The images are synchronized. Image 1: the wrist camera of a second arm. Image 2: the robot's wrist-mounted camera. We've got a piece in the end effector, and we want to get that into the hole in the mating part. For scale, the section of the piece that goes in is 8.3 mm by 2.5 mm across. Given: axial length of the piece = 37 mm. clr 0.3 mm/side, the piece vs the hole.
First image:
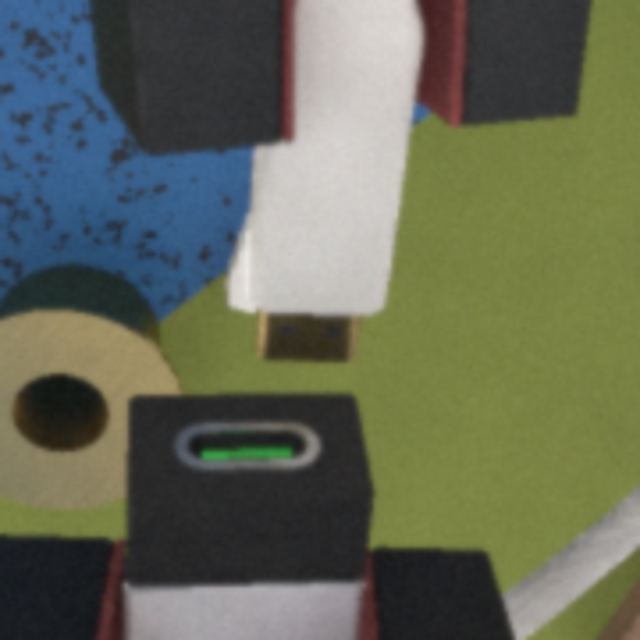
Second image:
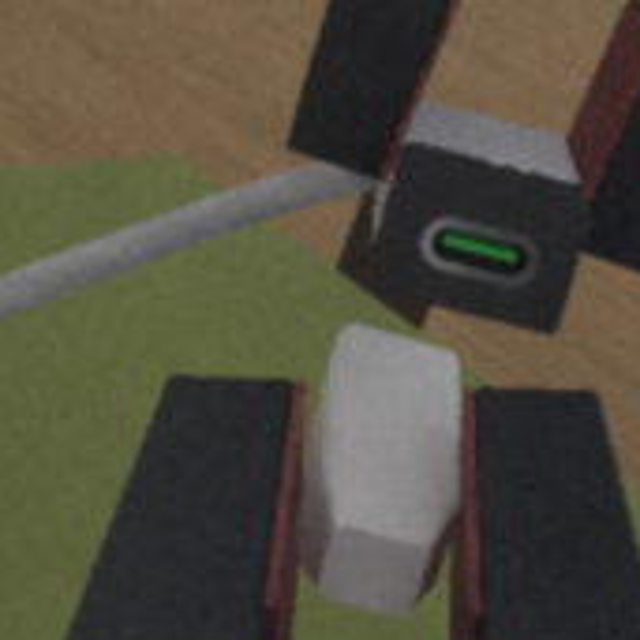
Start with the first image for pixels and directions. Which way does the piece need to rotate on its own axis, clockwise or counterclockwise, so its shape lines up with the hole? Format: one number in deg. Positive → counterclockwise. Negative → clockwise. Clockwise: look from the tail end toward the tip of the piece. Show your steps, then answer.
Across its tip, its midline runs from [255, 352] to [355, 355]
Matched to the hole, that would run from [255, 353] to [355, 354]
So it's rolled about 2° clockwise
=> 2
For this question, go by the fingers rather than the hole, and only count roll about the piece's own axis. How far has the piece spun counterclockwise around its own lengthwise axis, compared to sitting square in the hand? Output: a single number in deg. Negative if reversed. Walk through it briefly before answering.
Across its tip, its midline runs from [255, 352] to [355, 355]
Square in the fingers, that would run from [257, 360] to [353, 347]
So it's rolled about 14° clockwise
=> -14
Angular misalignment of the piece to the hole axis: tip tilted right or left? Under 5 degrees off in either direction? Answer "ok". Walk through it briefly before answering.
Tip at [305, 354]
30 mm back along its center line: [344, 21]
If it were straight, that would be at [333, 18]
The difference has a component of 10.2 px right
At about 13.94 px/mm, that's 10.2 / 13.94 = 0.7 mm
Its tail end leans asin(0.7 / 30) = 1° that way, so its tip points left
=> ok
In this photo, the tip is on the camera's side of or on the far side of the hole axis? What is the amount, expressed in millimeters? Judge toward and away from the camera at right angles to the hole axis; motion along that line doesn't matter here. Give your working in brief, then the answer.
The first image: tip at [305, 354], hole at [247, 445]
The second image: tip at [391, 346], hole at [480, 251]
Let g be the gap along the axis, d the offset away from the first image's camera, and s the offset to the right in the first image
s ≈ 4.0 mm
In the first image it looks 7.4 mm out along the axis: 0.75 g + 0.66 d - 0.02 s = 7.4
In the second image it looks 7.3 mm out along the axis: 0.36 g + 0.81 d - 0.46 s = 7.3
Solving: g = 0.1 mm, d = 11.3 mm
=> Far side, 11.3 mm
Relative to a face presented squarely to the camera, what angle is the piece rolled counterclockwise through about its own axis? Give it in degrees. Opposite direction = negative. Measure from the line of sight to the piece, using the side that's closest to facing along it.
8
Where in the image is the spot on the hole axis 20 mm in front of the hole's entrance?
[262, 218]
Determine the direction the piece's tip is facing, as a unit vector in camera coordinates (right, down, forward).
[-0.10, 0.88, 0.46]
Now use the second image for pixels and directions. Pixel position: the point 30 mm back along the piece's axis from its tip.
[377, 519]
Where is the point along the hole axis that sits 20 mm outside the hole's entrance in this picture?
[491, 346]
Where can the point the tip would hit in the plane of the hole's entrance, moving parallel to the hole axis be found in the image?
[391, 345]
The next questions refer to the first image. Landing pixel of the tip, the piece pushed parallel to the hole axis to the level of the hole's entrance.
[305, 356]
